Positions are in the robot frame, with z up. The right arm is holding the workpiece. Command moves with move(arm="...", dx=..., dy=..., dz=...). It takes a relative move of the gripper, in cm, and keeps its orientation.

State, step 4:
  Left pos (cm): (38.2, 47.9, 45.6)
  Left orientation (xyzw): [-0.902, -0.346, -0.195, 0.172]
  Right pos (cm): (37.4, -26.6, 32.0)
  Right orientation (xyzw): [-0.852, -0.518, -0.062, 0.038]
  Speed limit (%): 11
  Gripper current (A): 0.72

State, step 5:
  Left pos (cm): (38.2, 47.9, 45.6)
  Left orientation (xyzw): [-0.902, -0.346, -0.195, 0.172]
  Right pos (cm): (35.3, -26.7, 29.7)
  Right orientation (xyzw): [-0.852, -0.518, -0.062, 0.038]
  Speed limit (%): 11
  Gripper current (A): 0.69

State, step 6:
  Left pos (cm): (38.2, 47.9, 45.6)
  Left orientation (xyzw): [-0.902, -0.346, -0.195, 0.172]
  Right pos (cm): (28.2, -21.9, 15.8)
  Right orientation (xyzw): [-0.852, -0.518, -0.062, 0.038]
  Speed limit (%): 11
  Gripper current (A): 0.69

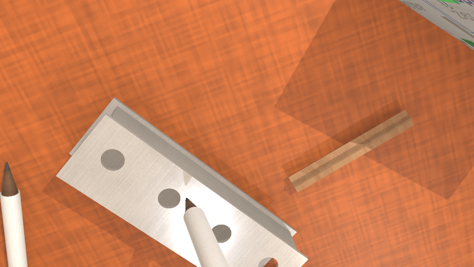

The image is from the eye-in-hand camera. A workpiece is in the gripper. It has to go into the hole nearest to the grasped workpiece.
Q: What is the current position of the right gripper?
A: (28.2, -21.9, 15.8)
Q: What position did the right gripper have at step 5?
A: (35.3, -26.7, 29.7)
